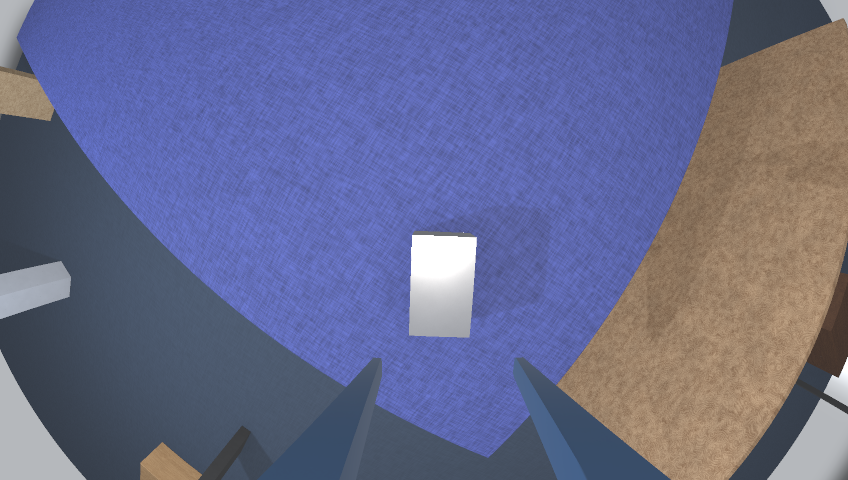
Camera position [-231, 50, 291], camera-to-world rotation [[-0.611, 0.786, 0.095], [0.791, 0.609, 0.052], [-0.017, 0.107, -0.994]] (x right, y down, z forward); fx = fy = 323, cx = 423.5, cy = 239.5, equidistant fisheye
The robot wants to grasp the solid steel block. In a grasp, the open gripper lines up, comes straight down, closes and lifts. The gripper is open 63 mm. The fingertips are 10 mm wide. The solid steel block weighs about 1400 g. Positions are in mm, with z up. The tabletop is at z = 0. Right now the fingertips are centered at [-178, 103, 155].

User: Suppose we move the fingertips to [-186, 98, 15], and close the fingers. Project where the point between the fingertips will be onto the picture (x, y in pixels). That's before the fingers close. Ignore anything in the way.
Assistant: [441, 280]

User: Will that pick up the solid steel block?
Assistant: Yes

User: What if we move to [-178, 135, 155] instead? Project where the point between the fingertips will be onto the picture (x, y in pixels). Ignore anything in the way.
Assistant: [498, 398]

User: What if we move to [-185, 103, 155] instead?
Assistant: [458, 356]

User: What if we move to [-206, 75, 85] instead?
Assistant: [436, 260]

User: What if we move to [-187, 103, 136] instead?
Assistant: [458, 336]

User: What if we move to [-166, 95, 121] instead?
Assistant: [422, 345]

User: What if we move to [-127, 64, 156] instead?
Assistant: [324, 391]

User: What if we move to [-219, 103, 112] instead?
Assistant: [489, 279]

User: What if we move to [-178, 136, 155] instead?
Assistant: [500, 400]
